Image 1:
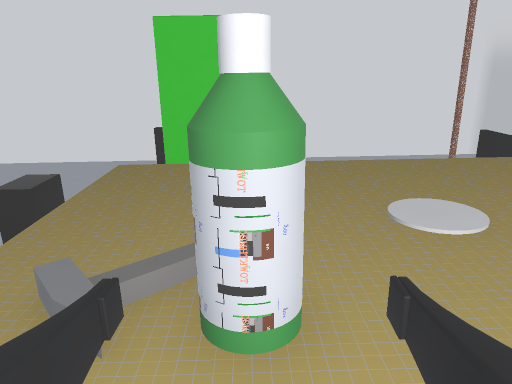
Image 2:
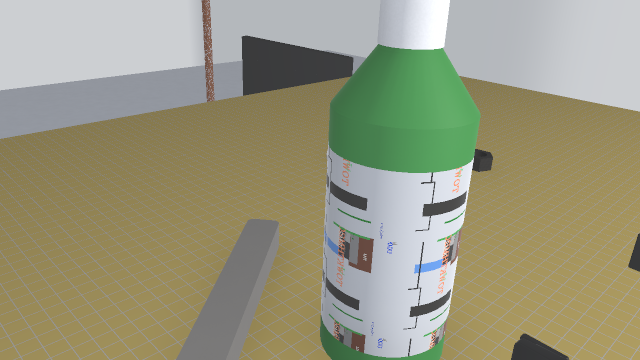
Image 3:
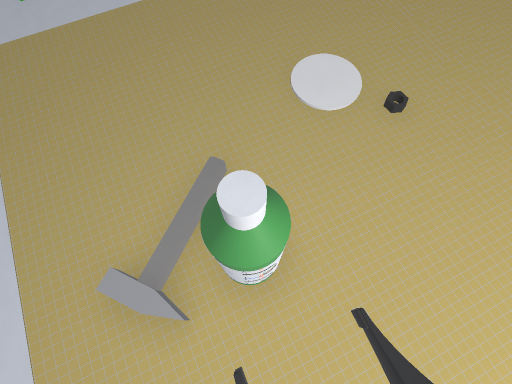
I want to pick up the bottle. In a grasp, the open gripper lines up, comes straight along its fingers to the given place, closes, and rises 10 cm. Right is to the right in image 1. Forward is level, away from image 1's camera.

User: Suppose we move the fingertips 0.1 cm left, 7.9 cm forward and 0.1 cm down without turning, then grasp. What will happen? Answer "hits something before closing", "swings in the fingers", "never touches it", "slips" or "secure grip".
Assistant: secure grip

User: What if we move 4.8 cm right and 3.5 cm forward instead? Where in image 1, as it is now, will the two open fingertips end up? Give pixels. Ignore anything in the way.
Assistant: (251, 252) and (467, 250)

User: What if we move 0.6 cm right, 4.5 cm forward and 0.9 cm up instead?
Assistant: (164, 227) and (370, 225)
